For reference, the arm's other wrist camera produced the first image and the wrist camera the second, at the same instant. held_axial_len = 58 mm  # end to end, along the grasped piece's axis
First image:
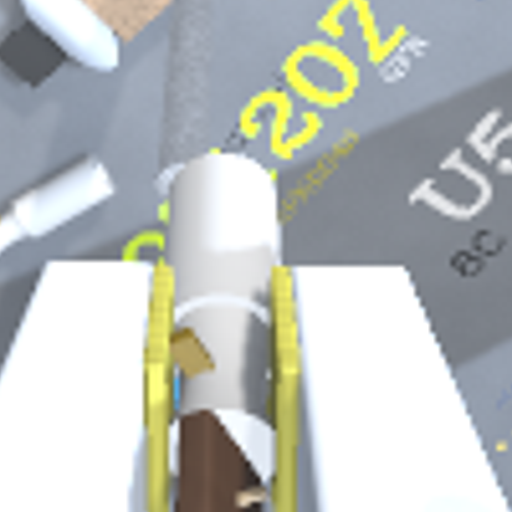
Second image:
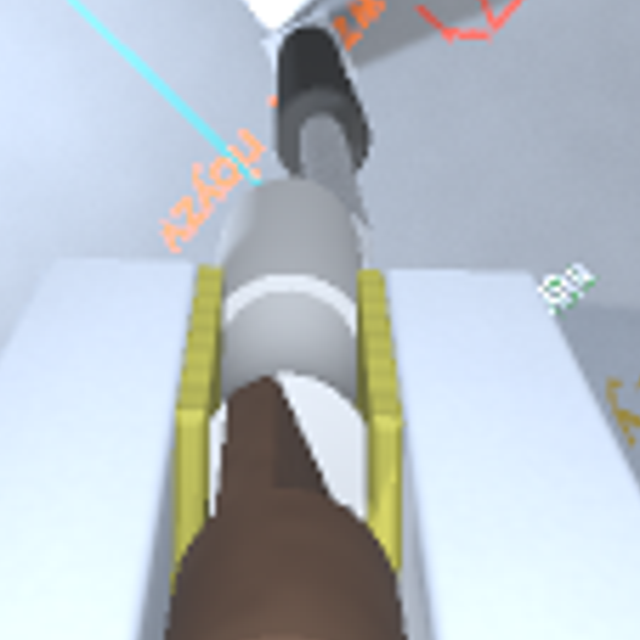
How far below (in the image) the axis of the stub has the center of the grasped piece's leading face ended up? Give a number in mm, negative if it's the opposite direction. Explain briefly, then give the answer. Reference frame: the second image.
Leading end at x=289, y=249, stub at x=340, y=248
Gap along the axis ≈ 1.6 mm
Pushed straight on, it lands at x=289, y=244
Its miss has a component of 4.0 px toward the top of the picture
Scale that way ≈ 13.17 px/mm
Offset = 4.0 / 13.17 = 0.3 mm
Answer: -0.3
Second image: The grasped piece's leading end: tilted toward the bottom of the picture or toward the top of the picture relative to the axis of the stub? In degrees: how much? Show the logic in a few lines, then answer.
Leading end at x=289, y=249
30 mm back along its center line: x=287, y=419
If it were straight, that would be at x=291, y=384
The difference has a component of 36.2 px toward the bottom of the picture
At about 19.38 px/mm, that's 36.2 / 19.38 = 1.9 mm
Its tail end leans asin(1.9 / 30) = 4° that way, so its leading end points toward the top of the picture
Answer: 4° up
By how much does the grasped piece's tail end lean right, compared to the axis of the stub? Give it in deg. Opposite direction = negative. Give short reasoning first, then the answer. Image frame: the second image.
Leading end at x=289, y=249
30 mm back along its center line: x=287, y=419
If it were straight, that would be at x=291, y=384
The difference has a component of 3.2 px left
At about 17.52 px/mm, that's 3.2 / 17.52 = 0.2 mm
Its tail end leans asin(0.2 / 30) = 0° that way
Answer: 0
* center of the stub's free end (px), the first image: x=182, y=185
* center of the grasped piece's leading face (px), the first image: x=221, y=196
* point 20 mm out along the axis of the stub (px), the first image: x=175, y=315
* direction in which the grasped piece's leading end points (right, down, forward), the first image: [0.13, -0.53, 0.84]
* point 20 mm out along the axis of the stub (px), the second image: x=353, y=325
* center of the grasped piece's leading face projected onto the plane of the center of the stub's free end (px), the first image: x=221, y=187
